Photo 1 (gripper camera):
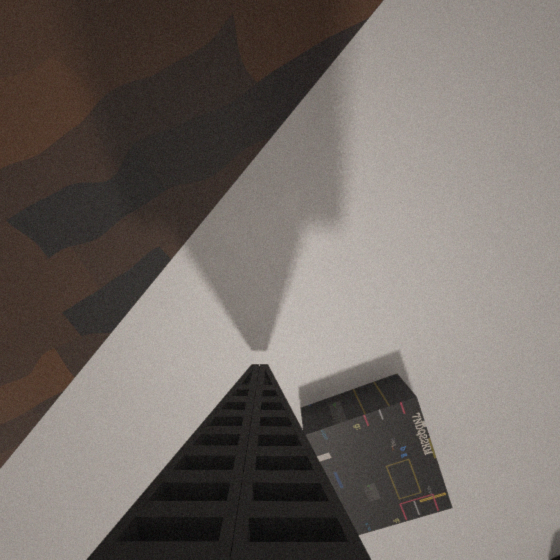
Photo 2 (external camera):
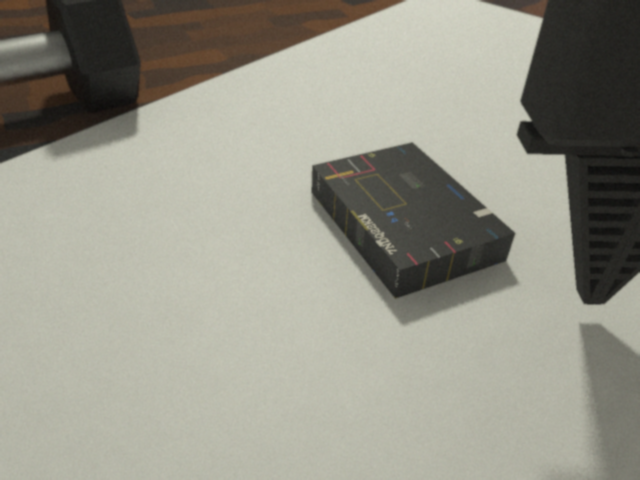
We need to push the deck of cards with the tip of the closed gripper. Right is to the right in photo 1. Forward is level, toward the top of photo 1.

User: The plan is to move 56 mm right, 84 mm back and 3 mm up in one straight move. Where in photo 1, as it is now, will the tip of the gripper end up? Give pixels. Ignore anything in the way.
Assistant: (358, 498)

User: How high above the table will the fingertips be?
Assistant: 13 mm

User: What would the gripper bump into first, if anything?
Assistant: The deck of cards

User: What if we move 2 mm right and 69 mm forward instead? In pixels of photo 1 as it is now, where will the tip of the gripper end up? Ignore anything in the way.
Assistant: (261, 229)
